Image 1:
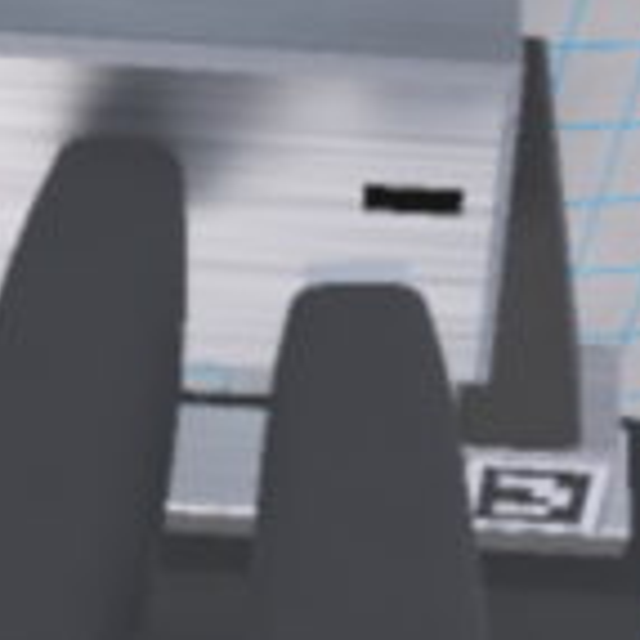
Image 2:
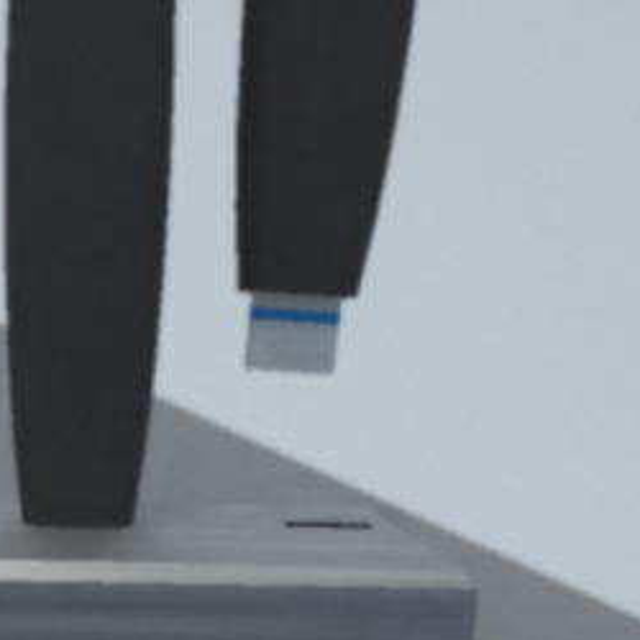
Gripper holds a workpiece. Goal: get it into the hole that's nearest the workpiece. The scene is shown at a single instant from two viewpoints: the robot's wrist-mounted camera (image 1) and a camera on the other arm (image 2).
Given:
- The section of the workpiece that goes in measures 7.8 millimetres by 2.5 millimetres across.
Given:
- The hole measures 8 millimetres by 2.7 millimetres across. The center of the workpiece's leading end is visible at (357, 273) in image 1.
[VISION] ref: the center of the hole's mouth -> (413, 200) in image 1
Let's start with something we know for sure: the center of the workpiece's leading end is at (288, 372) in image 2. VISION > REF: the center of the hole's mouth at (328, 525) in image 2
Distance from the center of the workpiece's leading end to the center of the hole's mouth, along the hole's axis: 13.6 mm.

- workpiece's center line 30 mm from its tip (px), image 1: (364, 544)
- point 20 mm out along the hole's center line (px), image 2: (345, 301)
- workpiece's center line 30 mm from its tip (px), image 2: (325, 18)
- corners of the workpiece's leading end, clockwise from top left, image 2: (243, 368), (326, 374), (333, 375), (249, 369)
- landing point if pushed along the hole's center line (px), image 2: (278, 519)
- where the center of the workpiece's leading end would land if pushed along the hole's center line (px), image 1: (362, 169)

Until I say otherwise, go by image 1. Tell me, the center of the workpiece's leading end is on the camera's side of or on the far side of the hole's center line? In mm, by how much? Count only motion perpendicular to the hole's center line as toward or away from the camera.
camera's side, 2.7 mm

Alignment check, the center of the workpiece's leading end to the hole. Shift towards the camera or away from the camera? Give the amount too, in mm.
away, 2.7 mm

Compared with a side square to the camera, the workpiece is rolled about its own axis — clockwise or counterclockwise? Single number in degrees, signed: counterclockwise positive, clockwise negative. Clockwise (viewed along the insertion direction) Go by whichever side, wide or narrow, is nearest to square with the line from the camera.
-1

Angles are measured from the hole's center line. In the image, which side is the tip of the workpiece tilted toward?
Left

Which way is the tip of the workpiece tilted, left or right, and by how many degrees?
Left, 3 degrees

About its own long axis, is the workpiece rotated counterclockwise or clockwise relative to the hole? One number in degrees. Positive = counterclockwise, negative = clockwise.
3

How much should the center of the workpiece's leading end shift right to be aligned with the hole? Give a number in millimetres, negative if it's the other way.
4.0

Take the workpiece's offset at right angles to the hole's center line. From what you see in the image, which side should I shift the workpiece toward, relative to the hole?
The right

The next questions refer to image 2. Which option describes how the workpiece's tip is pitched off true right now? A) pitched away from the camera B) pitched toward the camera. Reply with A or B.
B

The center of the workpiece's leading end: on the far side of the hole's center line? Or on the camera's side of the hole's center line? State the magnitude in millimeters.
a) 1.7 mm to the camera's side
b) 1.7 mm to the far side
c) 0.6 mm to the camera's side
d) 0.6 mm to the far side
b

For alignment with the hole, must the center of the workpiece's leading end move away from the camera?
no
